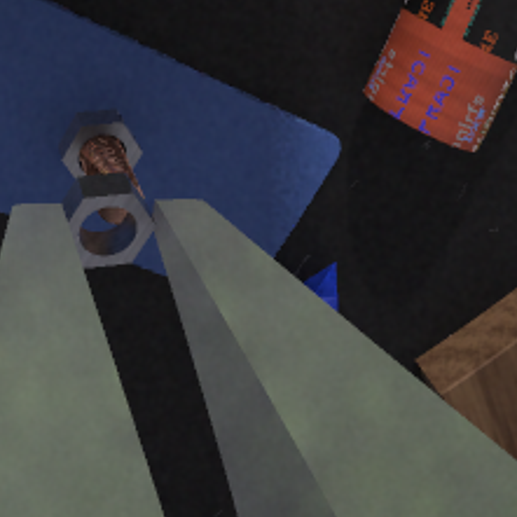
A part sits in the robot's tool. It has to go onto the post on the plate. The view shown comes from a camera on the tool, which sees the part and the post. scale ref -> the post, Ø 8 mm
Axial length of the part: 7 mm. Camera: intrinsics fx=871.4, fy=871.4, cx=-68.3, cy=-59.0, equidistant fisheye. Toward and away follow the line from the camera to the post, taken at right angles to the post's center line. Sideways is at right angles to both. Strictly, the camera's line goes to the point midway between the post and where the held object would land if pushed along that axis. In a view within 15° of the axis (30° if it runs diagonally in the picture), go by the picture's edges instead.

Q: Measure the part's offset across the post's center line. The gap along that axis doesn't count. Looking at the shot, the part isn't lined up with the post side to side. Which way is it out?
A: Left

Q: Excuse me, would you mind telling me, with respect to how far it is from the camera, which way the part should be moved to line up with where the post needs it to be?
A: Farther from the camera
